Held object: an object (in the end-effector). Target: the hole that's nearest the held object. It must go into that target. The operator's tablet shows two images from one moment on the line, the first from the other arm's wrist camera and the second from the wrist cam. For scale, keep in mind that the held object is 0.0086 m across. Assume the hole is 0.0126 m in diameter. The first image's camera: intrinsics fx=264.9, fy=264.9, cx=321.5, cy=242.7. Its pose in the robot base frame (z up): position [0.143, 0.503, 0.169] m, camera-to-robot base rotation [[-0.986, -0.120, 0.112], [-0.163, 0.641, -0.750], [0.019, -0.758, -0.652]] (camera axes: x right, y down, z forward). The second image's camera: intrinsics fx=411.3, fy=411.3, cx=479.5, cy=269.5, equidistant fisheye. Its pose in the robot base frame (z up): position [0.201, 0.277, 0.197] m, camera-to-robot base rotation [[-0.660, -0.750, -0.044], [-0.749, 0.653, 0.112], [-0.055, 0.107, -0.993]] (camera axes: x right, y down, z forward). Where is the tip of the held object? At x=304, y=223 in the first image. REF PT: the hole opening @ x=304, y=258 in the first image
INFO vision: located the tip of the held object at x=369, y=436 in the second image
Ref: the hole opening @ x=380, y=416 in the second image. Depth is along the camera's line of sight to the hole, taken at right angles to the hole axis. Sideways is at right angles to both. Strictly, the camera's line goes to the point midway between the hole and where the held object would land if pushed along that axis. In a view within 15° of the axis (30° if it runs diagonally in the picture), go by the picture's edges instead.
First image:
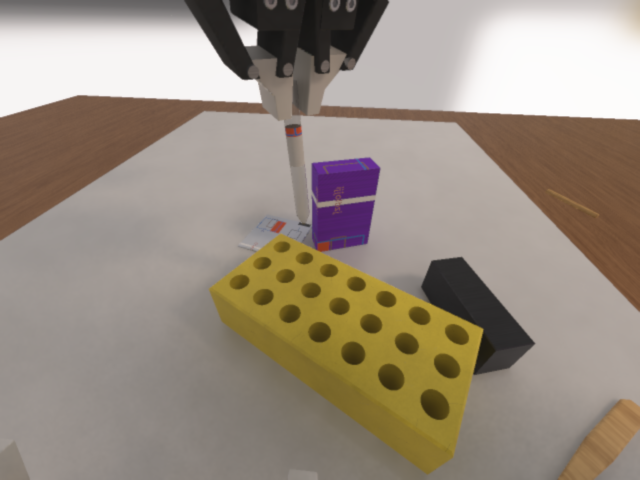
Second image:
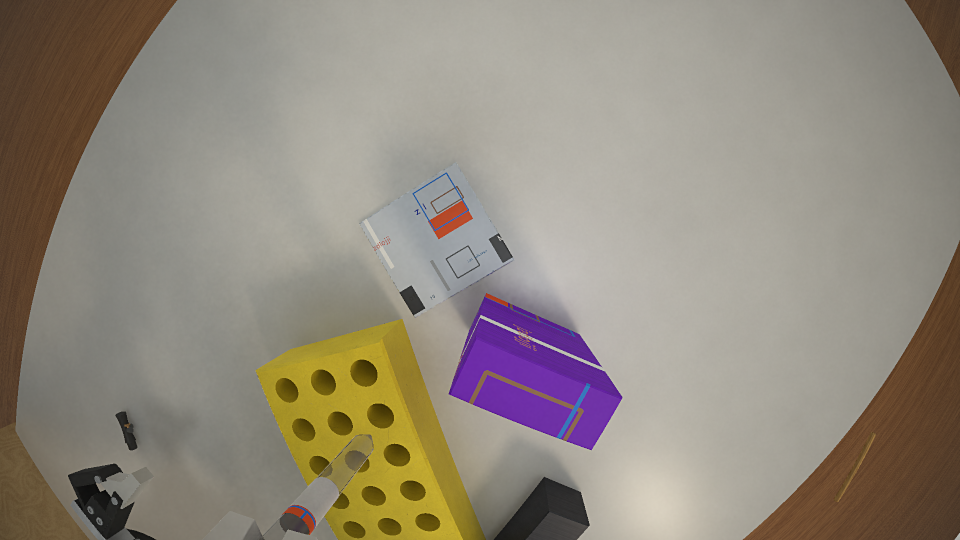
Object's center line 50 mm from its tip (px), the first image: x=295, y=147
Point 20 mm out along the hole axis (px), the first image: x=303, y=236
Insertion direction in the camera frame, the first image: [-0.02, 0.76, 0.65]
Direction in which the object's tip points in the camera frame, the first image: [0.05, 0.79, 0.61]
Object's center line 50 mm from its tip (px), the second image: x=311, y=505
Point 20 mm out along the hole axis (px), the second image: x=366, y=437
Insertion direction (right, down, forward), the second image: [0.05, -0.11, 0.99]
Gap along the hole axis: 26 mm
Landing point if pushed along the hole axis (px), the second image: x=387, y=408
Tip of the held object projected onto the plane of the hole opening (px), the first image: x=305, y=252

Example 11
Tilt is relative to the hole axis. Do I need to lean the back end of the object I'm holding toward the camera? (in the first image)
Yes.

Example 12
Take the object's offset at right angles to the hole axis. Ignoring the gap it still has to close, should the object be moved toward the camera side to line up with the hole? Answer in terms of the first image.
Yes

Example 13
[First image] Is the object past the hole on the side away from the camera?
Yes

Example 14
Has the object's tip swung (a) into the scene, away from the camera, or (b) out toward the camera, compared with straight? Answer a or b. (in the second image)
a

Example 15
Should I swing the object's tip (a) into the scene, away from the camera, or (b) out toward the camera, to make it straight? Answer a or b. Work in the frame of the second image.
b

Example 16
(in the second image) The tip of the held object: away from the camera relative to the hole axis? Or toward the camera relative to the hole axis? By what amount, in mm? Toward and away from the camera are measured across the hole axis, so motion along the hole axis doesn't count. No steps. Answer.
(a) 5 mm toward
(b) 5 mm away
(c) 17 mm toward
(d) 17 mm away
a
